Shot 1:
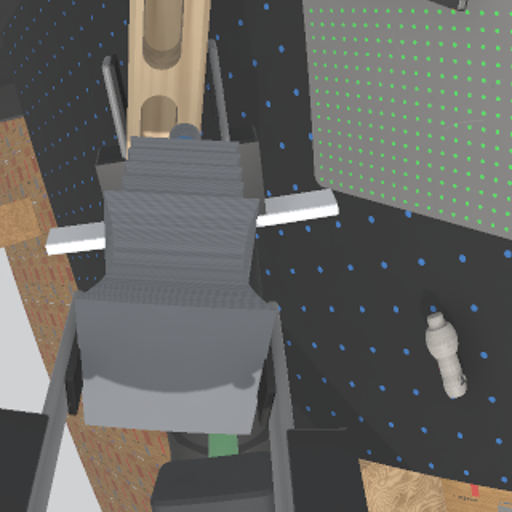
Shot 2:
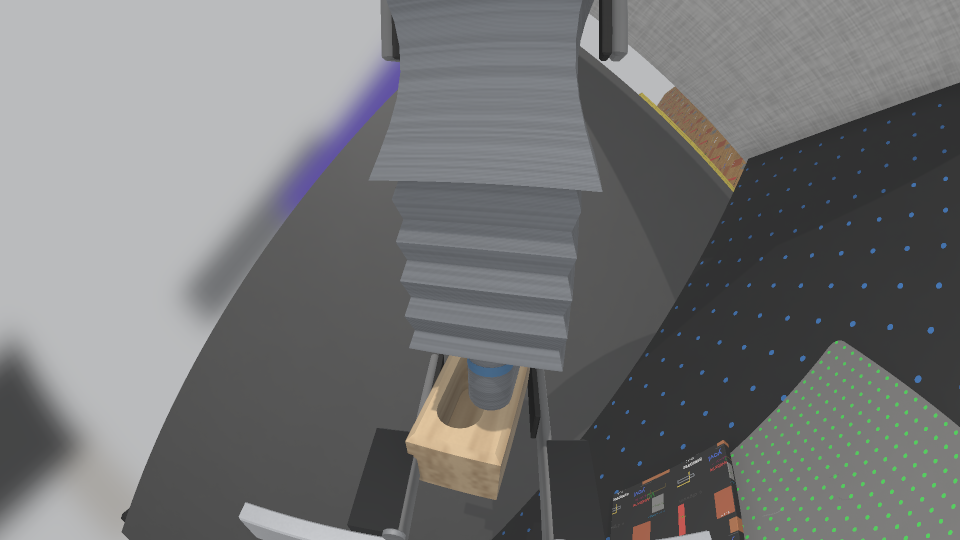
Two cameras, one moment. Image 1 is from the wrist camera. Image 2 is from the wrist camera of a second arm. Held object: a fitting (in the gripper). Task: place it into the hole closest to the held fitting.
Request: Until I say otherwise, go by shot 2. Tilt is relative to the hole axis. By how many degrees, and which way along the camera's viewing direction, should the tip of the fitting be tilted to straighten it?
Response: 4° away from the camera
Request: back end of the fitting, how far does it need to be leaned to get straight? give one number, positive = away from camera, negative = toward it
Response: -4°
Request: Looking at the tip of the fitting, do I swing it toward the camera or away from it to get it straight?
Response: Away
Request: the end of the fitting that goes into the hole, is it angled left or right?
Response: right
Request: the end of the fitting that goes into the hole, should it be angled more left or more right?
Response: left
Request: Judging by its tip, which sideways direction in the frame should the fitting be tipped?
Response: Left
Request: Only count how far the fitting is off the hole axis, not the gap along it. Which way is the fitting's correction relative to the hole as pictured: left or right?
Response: Left
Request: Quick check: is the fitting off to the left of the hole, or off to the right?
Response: It's off to the right.
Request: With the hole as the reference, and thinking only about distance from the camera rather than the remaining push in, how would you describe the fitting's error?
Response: Closer to the camera than the target
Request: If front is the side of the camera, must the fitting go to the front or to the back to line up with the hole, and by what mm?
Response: To the back, 5 mm.
